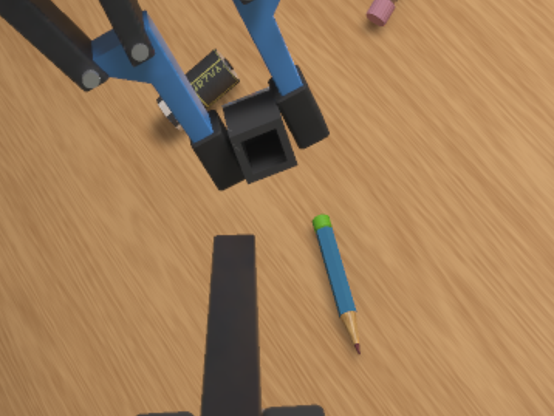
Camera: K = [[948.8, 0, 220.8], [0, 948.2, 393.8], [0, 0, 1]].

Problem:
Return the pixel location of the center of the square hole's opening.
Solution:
(264, 151)

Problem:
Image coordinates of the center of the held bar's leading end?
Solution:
(235, 254)

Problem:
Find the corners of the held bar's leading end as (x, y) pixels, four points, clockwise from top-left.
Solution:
(213, 235), (255, 234), (256, 273), (215, 274)

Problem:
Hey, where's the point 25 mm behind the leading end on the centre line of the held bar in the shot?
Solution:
(234, 294)

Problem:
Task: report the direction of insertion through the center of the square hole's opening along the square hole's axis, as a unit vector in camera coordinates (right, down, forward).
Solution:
[-0.09, -0.62, 0.78]

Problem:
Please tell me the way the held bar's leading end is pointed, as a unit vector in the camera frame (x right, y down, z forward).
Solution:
[0.02, -0.48, 0.88]

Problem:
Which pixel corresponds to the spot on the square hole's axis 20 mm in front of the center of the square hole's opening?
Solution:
(273, 183)

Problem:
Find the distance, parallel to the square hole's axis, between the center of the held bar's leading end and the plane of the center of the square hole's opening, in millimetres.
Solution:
50 mm

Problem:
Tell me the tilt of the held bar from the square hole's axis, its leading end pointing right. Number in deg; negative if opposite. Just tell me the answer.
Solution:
4

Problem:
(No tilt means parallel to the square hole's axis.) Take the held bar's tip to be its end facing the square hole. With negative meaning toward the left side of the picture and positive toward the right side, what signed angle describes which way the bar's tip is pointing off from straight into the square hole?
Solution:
+4°

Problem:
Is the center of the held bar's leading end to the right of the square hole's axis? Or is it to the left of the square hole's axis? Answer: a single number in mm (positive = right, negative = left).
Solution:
-14

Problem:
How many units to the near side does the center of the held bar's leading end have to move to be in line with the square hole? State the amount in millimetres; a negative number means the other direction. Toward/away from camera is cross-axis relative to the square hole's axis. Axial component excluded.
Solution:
0

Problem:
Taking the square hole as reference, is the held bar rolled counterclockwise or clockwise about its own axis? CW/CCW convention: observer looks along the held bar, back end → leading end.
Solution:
clockwise

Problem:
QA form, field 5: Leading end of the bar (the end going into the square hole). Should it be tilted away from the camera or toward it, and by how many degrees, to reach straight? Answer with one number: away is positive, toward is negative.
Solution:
-11°

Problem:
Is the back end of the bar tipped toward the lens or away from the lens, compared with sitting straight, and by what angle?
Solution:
Toward the lens, 11°
